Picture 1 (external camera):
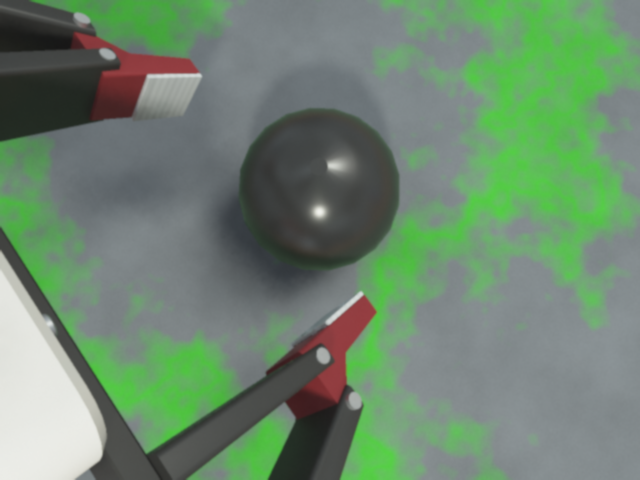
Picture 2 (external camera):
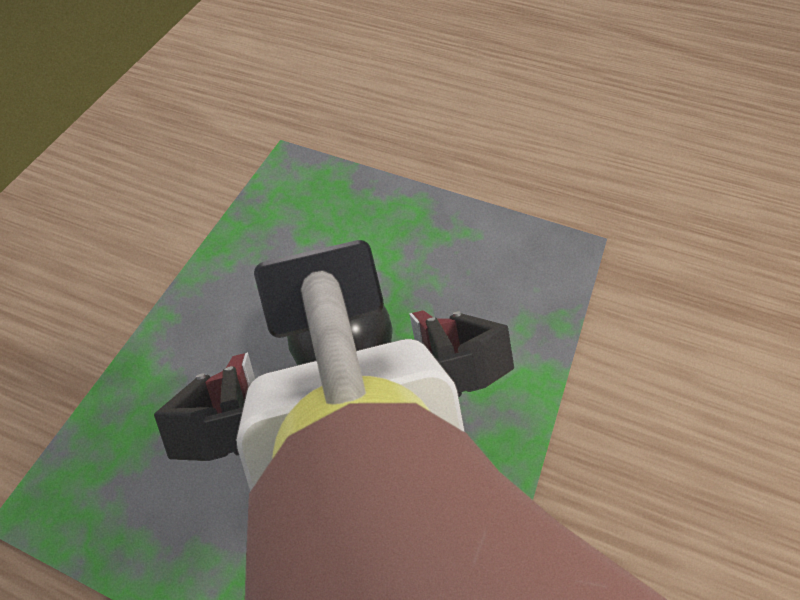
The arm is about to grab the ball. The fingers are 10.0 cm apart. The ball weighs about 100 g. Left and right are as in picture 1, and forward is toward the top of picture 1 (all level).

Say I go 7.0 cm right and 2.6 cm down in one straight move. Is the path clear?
No
